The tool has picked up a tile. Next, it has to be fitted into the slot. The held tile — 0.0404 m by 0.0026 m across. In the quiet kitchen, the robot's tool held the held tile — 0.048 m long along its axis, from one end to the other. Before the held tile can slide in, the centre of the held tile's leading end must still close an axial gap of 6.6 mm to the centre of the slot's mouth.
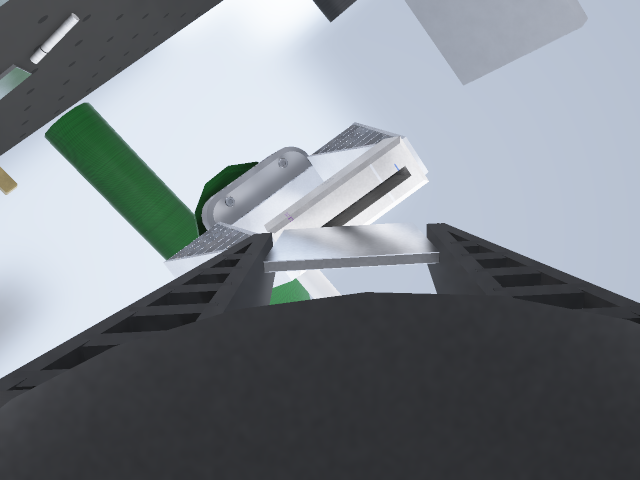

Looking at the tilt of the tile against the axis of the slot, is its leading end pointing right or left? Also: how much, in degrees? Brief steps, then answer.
Leading end at (348, 229)
30 mm back along its center line: (349, 247)
If it were straight, that would be at (371, 242)
The difference has a component of 21.3 px left
At about 3.74 px/mm, that's 21.3 / 3.74 = 5.7 mm
Its rear end leans asin(5.7 / 30) = 11° that way, so its leading end points right
So: right, 11 deg
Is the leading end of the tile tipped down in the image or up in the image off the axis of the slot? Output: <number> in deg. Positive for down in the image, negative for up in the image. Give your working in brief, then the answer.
Leading end at (348, 229)
30 mm back along its center line: (349, 247)
If it were straight, that would be at (371, 242)
The difference has a component of 4.5 px down in the image
At about 3.79 px/mm, that's 4.5 / 3.79 = 1.2 mm
Its rear end leans asin(1.2 / 30) = 2° that way, so its leading end points up in the image
So: -2
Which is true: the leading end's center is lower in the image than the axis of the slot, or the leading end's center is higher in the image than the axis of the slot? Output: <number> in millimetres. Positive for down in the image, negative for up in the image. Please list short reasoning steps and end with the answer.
Leading end at (348, 229), slot at (357, 207)
Gap along the axis ≈ 6.6 mm
Pushed straight in, it lands at (344, 227)
Its miss has a component of 19.7 px down in the image
Scale that way ≈ 3.05 px/mm
Offset = 19.7 / 3.05 = 6.5 mm
So: 6.5
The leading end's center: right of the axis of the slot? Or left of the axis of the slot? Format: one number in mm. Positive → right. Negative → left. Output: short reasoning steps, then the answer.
Leading end at (348, 229), slot at (357, 207)
Gap along the axis ≈ 6.6 mm
Pushed straight in, it lands at (344, 227)
Its miss has a component of 13.2 px left
Scale that way ≈ 3.0 px/mm
Offset = 13.2 / 3.0 = 4.4 mm
So: -4.4
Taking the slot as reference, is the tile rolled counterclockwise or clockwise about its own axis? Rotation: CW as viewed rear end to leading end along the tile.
clockwise
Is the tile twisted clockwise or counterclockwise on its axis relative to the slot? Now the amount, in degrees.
clockwise, 31 deg
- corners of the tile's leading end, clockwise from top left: (284, 229), (412, 222), (412, 230), (284, 237)
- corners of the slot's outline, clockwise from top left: (302, 240), (405, 165), (411, 175), (309, 250)
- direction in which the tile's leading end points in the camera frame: [0.02, -0.16, 0.99]
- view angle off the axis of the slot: 13 deg
